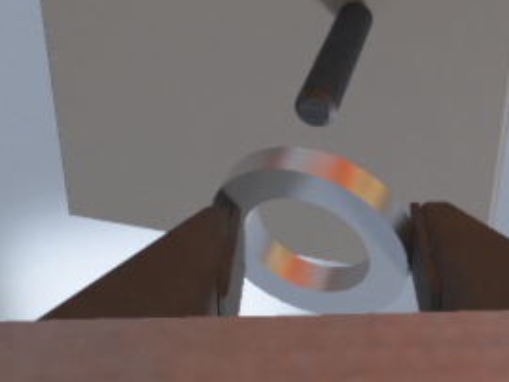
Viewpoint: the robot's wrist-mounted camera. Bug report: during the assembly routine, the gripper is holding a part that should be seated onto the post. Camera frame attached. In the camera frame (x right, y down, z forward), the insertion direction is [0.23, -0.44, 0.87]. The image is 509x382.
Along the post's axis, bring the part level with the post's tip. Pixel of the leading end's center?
(342, 150)
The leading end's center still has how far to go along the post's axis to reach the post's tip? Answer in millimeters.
17.9 mm
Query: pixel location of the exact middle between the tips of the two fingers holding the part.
(326, 235)
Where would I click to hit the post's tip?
(314, 111)
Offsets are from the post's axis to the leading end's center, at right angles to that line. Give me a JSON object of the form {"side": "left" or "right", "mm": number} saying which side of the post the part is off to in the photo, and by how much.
{"side": "right", "mm": 6.4}
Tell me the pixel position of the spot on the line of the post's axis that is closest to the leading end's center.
(284, 179)
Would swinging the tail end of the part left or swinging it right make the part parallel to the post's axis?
Right
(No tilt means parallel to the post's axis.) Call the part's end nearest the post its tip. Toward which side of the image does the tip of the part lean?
Right
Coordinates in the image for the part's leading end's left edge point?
(225, 180)
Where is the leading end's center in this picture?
(316, 222)
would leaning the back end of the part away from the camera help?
no
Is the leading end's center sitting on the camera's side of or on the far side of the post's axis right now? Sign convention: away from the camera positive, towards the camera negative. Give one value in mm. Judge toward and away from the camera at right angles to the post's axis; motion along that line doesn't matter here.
4.9
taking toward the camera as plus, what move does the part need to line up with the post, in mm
+4.9 mm
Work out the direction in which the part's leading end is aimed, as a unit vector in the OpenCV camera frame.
[0.32, -0.56, 0.76]
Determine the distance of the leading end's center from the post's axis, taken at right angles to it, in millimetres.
8.0
